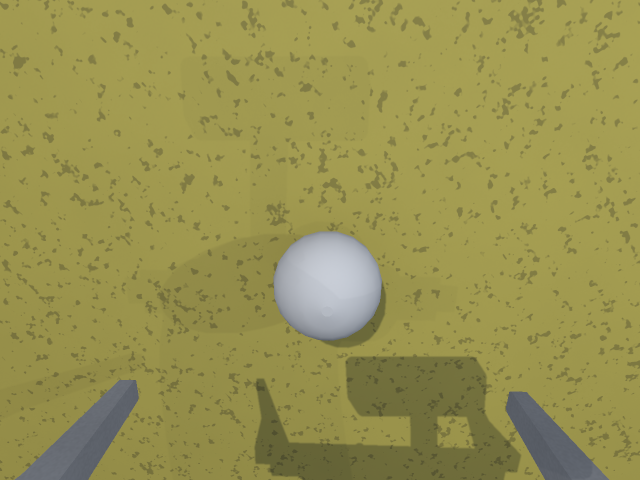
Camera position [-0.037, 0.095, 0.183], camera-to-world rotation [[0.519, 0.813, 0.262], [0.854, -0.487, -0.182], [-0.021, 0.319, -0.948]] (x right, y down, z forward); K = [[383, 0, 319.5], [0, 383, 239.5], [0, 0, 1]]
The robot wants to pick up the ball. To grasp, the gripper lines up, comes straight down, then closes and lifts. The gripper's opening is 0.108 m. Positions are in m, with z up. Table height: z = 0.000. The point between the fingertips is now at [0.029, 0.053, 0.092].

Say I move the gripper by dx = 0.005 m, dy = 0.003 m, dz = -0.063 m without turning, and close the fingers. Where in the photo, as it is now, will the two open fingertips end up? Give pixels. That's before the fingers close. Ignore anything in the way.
[216, 297] and [456, 303]

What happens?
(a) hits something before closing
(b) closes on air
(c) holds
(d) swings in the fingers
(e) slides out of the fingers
c
